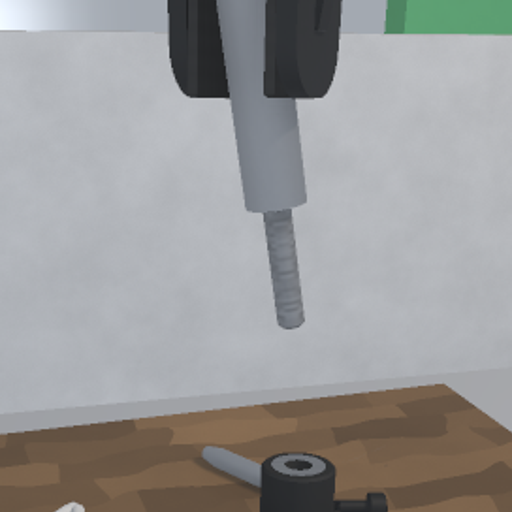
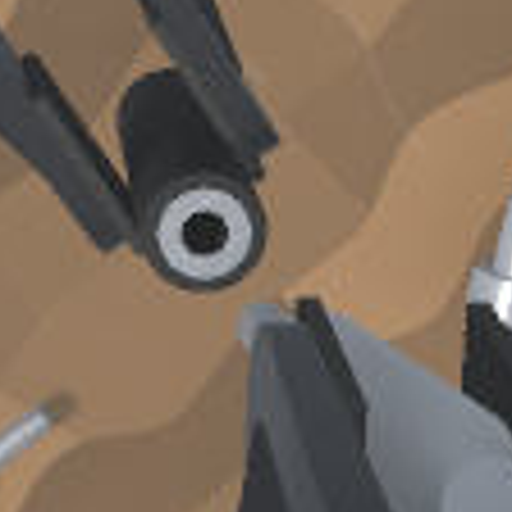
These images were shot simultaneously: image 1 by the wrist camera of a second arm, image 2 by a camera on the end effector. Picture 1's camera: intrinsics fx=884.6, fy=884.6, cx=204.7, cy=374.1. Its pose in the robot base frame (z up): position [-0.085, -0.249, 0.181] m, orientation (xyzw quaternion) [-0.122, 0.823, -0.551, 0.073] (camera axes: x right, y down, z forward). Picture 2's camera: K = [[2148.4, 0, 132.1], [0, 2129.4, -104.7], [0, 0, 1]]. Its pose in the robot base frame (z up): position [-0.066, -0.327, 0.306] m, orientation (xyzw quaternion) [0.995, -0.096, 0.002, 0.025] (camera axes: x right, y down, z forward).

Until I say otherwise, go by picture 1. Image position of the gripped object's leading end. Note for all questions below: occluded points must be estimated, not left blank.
[291, 325]
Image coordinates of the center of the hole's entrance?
[298, 465]
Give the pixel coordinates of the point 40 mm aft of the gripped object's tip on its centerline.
[254, 37]
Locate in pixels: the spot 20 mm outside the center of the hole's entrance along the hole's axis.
[304, 336]
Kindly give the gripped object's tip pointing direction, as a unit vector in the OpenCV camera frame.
[0.16, 0.92, 0.37]
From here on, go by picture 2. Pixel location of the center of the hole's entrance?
[204, 233]
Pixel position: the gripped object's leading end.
[260, 325]
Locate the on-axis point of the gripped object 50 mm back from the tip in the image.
[459, 483]
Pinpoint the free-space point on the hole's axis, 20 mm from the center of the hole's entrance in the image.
[228, 307]
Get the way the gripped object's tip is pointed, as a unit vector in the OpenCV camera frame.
[-0.16, 0.02, 0.99]
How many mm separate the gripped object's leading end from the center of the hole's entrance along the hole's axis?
21.1 mm
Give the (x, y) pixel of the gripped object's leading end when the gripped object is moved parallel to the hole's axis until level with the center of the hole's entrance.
[232, 245]
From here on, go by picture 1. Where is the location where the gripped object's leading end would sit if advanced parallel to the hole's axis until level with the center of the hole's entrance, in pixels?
[286, 459]
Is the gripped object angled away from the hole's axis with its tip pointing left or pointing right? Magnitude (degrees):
Right, 9°
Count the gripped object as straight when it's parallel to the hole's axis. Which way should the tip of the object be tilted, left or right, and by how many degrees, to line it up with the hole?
Left, 9 degrees
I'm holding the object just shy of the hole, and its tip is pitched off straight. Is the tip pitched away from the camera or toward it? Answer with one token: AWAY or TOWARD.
AWAY
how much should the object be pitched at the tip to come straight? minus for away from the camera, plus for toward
+6°
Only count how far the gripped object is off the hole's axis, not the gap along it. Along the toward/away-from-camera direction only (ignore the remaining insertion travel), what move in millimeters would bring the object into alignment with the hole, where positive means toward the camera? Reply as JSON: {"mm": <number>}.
{"mm": 1.9}
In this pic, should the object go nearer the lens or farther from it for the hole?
Nearer
